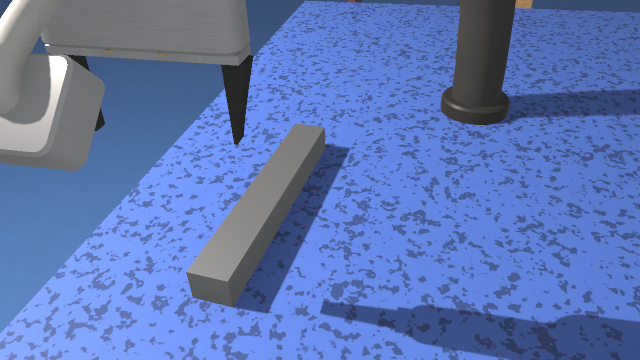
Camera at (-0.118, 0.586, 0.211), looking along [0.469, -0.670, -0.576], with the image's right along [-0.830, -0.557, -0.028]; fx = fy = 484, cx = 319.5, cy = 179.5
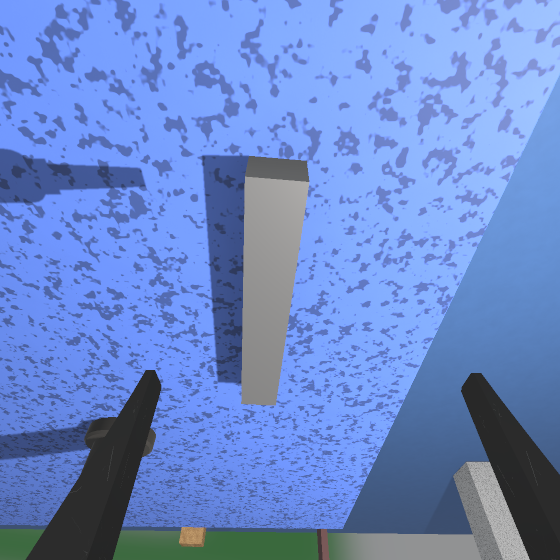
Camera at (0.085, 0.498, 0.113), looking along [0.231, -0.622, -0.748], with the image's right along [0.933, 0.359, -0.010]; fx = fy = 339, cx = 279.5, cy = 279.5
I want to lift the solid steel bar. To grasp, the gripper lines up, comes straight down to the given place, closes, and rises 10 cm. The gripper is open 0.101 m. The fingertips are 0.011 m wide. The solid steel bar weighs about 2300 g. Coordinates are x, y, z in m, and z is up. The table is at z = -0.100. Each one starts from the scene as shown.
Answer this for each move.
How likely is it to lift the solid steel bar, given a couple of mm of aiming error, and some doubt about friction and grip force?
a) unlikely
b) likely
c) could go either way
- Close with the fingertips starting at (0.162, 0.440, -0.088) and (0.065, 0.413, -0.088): a
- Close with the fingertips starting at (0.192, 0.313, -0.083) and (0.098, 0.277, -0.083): c
